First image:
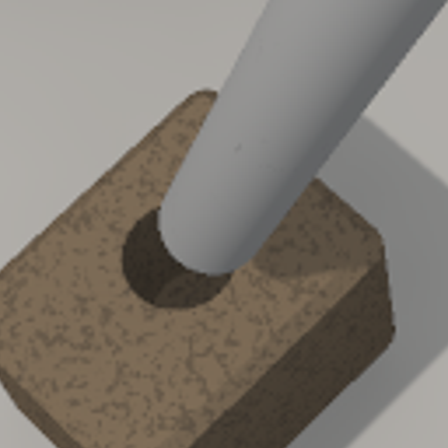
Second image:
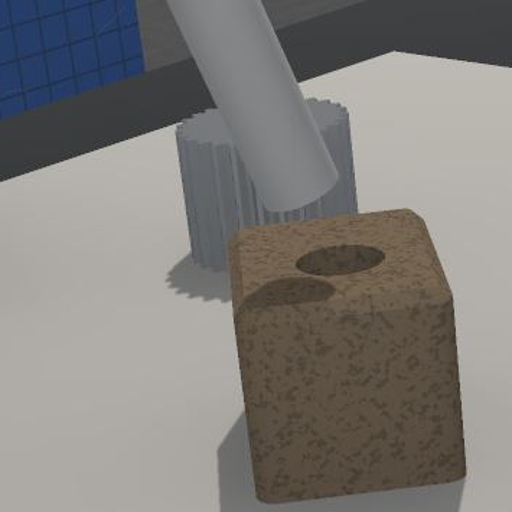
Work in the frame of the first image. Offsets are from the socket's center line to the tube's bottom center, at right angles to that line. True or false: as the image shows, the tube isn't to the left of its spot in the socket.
True

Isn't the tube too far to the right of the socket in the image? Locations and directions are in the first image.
Yes

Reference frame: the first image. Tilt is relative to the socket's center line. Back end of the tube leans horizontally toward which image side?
Right

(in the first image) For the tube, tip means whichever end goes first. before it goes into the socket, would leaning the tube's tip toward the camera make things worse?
no

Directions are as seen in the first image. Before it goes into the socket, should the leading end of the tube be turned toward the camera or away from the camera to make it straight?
toward

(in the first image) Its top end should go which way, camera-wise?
Away from the camera.

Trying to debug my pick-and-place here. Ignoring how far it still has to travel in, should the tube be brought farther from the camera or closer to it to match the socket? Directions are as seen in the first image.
Farther

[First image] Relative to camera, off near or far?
Near

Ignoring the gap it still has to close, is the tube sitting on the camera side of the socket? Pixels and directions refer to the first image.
Yes
